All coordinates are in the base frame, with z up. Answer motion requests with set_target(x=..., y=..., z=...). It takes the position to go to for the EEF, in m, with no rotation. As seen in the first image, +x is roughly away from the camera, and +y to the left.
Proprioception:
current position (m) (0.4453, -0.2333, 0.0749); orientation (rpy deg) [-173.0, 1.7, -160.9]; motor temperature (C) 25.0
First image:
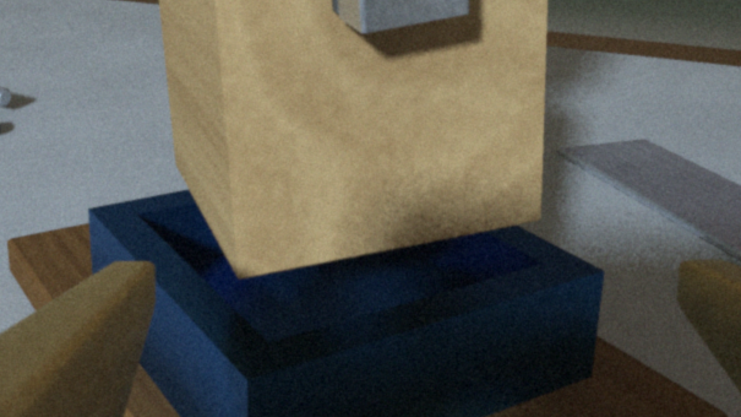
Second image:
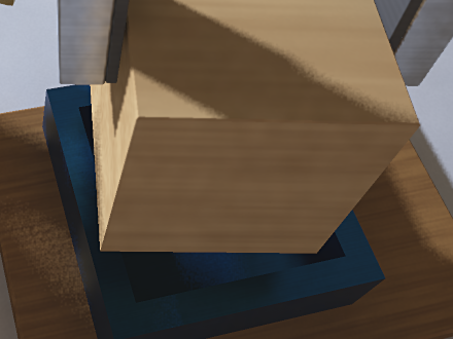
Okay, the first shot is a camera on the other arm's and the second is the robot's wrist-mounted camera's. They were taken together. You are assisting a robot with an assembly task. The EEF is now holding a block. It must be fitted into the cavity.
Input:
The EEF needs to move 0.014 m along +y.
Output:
set_target(x=0.4453, y=-0.2193, z=0.0749)
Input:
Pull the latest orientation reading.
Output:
[-173.0, 1.7, -160.9]
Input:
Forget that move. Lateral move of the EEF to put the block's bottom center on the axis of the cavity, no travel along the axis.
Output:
set_target(x=0.4500, y=-0.2316, z=0.0749)
